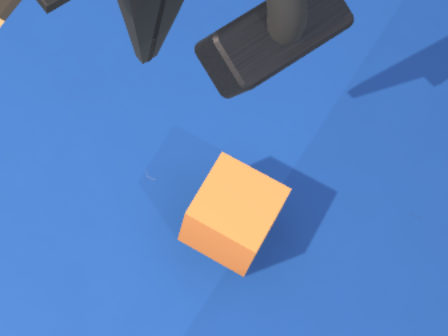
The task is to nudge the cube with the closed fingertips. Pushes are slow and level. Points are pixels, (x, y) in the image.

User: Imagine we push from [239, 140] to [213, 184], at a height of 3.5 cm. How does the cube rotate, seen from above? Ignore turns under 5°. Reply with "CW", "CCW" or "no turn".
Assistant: CCW
